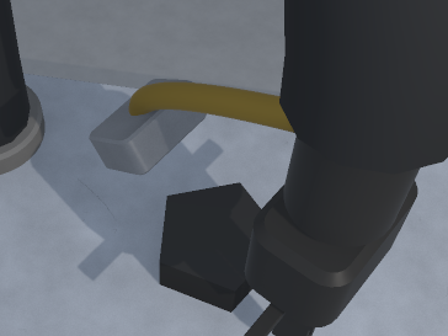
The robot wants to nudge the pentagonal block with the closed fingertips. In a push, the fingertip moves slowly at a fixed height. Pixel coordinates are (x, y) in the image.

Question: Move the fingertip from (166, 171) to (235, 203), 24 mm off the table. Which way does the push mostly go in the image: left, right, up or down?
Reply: right

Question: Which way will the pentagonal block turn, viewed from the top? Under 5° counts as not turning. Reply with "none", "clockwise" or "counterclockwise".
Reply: clockwise
